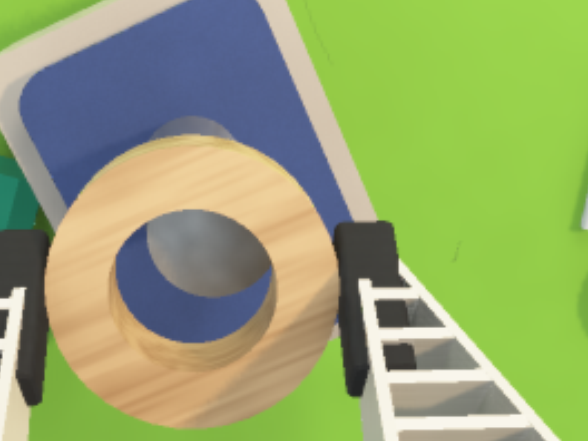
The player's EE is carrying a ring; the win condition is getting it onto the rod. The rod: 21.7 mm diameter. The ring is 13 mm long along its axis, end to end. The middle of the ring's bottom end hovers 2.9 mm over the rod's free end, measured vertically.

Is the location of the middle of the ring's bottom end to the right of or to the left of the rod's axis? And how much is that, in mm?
4.8 mm left

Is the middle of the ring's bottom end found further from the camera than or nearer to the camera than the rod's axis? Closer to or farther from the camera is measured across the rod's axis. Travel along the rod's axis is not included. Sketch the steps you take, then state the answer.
Leading end at [193, 269], rod at [214, 232]
Gap along the axis ≈ 2.9 mm
Pushed straight on, it lands at [192, 263]
Its miss has a component of 23.6 px further from the camera
Scale that way ≈ 5.97 px/mm
Offset = 23.6 / 5.97 = 4.0 mm
=> further

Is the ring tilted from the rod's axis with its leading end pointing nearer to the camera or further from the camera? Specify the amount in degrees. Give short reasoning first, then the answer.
Leading end at [193, 269]
10 mm back along its center line: [192, 287]
If it were straight, that would be at [198, 289]
The difference has a component of 3.5 px nearer to the camera
At about 6.41 px/mm, that's 3.5 / 6.41 = 0.5 mm
Its tail end leans asin(0.5 / 10) = 3° that way, so its leading end points further from the camera
=> 3 degrees further

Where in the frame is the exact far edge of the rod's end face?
[232, 294]

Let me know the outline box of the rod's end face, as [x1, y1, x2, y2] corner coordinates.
[147, 166, 281, 296]

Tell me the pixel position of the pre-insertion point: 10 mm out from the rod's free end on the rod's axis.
[220, 250]

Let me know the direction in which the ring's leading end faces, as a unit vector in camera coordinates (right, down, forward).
[-0.02, -0.23, 0.97]
